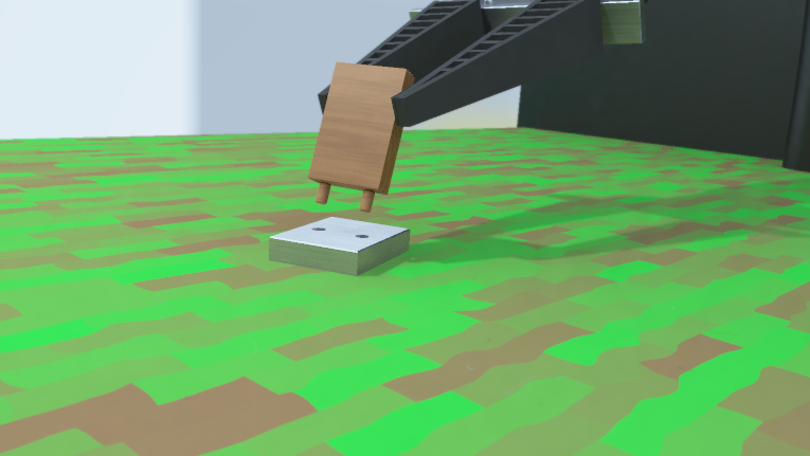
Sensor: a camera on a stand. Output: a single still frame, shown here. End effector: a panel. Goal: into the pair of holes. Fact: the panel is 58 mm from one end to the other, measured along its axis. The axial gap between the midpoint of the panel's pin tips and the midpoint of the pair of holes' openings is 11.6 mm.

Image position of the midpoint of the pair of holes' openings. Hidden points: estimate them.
(340, 232)
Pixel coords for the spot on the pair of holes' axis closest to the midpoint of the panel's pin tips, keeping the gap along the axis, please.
(341, 204)
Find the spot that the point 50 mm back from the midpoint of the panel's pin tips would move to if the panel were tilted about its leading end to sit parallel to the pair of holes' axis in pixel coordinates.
(348, 80)
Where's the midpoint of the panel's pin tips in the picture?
(342, 207)
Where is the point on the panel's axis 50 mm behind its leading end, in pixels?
(370, 88)
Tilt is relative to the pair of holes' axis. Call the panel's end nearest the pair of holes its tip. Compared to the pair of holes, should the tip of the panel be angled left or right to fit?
Right.
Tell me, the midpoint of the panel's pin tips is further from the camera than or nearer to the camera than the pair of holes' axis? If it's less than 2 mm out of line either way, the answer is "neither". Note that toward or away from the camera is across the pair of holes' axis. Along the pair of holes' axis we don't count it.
nearer
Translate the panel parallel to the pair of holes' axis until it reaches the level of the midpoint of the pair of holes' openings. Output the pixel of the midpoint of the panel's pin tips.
(341, 235)
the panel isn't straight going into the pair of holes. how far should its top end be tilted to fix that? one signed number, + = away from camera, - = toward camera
-17°
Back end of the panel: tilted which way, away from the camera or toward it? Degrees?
Away from the camera, 17°
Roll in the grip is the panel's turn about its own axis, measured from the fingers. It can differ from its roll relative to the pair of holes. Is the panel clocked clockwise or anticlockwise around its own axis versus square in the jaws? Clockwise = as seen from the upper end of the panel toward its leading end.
anticlockwise
